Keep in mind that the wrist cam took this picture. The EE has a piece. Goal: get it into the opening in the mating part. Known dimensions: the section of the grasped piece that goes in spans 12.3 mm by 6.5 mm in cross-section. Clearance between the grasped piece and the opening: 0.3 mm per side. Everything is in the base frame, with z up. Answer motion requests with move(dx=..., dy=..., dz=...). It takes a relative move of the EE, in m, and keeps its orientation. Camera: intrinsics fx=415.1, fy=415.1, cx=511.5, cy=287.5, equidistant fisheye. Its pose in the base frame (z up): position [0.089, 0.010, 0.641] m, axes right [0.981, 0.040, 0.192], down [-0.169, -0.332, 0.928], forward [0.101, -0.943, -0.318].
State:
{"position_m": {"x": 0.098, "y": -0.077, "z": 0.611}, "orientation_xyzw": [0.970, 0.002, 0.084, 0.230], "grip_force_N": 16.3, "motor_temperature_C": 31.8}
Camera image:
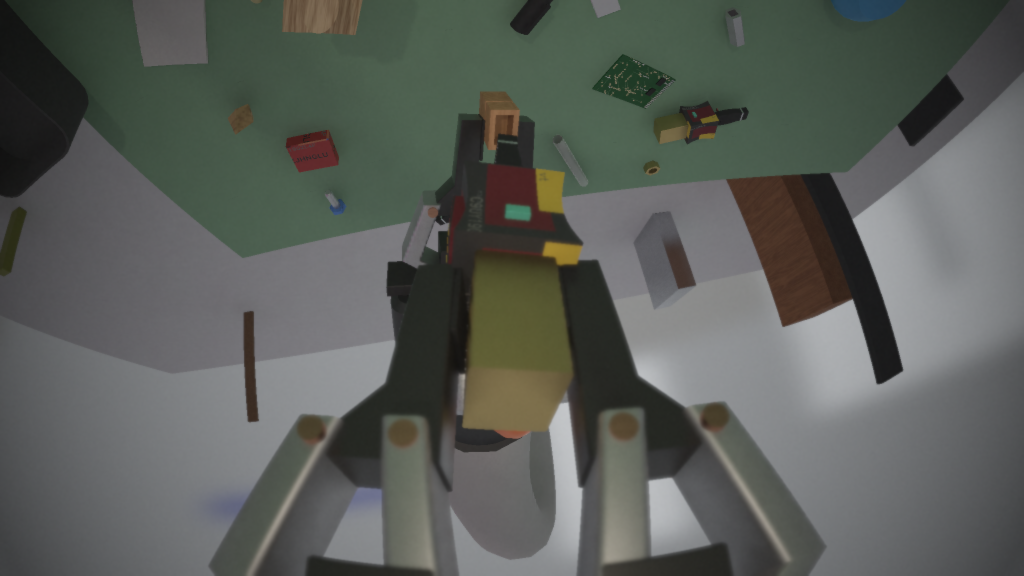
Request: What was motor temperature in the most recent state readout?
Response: 31.8 C

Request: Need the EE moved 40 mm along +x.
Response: move(dx=0.040, dy=0.000, dz=0.000)
